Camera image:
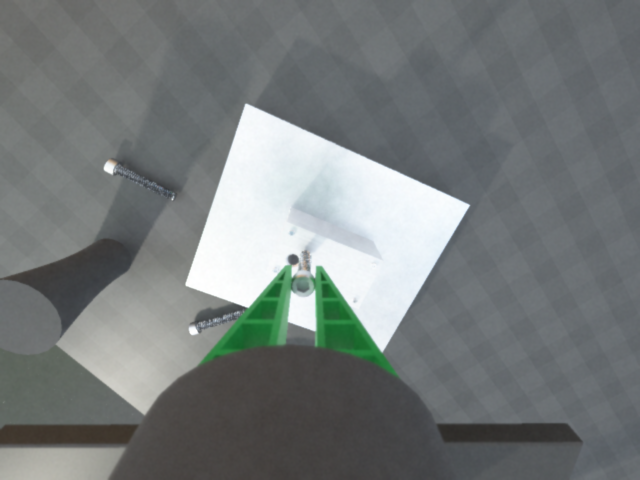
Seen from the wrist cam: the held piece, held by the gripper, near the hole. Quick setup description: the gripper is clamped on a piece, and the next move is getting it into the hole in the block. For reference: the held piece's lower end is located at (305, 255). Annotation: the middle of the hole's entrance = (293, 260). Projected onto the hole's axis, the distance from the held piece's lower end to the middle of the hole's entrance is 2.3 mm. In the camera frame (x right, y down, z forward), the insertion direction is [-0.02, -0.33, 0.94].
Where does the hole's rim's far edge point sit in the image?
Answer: (292, 265)
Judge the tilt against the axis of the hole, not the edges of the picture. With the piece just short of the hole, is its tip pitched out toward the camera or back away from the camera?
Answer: Back away from the camera
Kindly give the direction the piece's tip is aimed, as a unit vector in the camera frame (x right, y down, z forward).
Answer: [-0.02, -0.23, 0.97]
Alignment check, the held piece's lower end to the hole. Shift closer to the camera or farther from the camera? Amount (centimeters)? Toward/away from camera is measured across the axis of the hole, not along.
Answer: farther, 0.53 cm
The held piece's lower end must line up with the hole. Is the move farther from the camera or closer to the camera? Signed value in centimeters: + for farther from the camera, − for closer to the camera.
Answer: 0.53
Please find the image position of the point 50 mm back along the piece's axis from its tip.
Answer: (303, 282)
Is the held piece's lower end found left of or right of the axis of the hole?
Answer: right
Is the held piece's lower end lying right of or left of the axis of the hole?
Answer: right
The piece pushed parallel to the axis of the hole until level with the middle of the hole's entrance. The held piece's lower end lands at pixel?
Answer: (305, 254)
